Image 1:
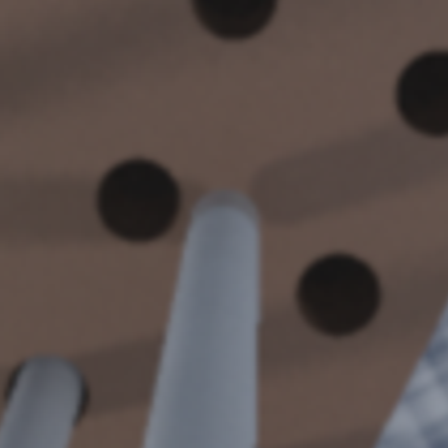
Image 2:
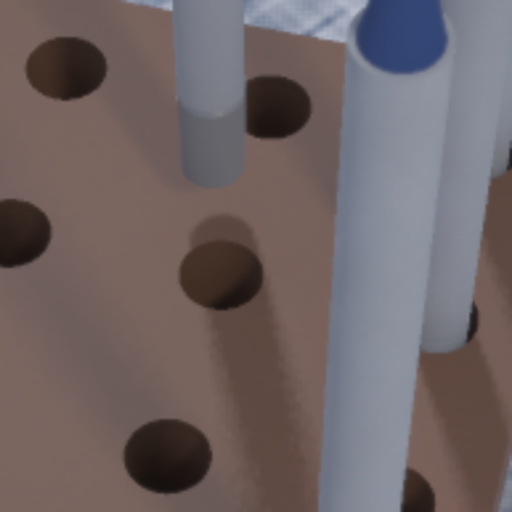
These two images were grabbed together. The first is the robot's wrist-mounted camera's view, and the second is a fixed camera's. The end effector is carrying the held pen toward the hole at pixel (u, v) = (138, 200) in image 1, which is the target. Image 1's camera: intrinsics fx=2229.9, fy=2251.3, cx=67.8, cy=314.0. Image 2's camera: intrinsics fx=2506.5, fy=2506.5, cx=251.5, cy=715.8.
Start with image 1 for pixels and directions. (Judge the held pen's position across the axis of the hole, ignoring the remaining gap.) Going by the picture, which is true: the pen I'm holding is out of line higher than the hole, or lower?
lower
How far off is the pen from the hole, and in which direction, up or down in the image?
1.1 mm down
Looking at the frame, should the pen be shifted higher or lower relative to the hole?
Higher
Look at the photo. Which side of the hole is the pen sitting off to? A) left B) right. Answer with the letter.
B
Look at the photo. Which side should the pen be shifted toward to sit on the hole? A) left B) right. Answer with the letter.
A
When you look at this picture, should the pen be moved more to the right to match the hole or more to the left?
left
